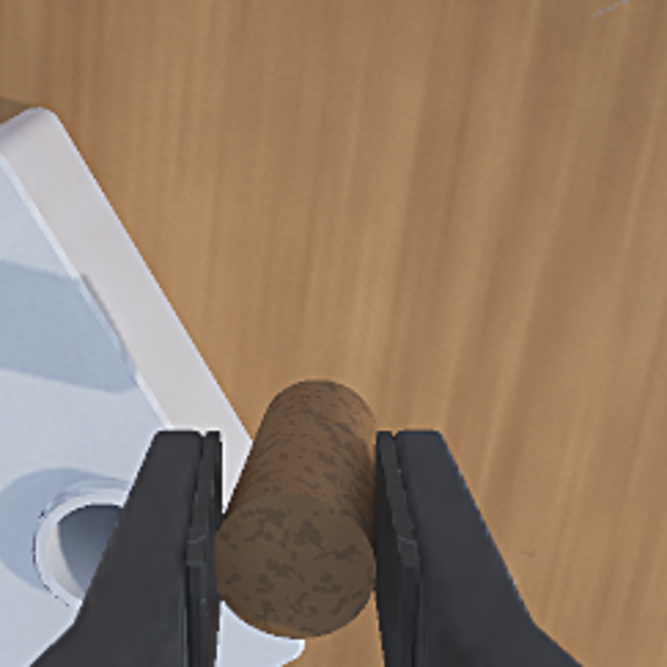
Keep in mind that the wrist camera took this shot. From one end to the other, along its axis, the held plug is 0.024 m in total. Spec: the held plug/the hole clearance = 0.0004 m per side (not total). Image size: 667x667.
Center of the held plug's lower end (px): (319, 433)
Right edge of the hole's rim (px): (163, 563)
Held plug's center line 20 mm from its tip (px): (298, 538)
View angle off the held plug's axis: 25 deg
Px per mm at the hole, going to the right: 9.3
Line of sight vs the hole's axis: 32 deg
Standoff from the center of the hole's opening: 7.5 mm
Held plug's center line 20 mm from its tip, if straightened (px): (326, 540)
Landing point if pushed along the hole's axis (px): (317, 402)
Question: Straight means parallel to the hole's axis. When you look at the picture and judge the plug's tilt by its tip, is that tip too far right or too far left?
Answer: The tip is too far right.
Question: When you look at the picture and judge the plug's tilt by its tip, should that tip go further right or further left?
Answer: The tip should go further left.
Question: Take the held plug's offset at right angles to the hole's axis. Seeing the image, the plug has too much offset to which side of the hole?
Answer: The right
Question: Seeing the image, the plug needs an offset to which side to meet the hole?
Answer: The left
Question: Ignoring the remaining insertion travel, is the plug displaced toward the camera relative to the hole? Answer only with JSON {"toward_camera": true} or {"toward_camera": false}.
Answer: {"toward_camera": true}
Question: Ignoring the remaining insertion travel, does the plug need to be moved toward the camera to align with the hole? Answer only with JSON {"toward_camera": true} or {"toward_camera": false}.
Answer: {"toward_camera": false}
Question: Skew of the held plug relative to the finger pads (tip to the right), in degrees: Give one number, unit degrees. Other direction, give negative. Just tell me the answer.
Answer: 6
